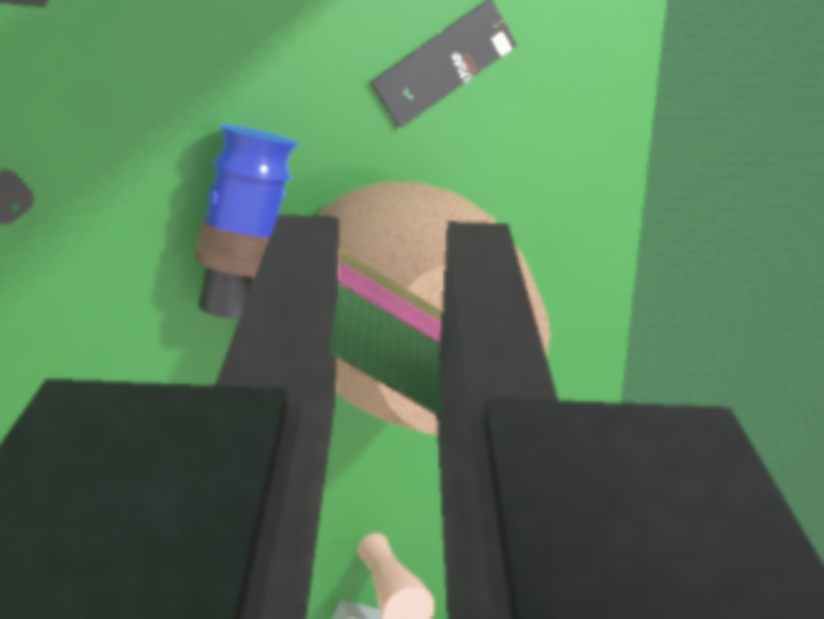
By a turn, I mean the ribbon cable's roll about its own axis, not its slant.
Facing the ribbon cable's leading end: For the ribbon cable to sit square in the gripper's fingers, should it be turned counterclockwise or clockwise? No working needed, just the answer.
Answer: Clockwise
